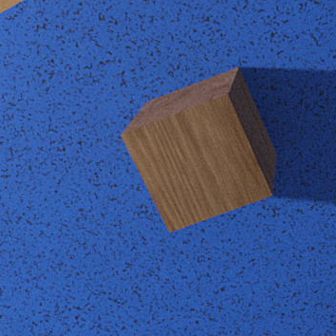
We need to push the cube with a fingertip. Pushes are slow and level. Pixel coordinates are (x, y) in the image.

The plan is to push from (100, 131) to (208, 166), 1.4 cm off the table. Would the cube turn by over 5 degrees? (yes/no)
yes
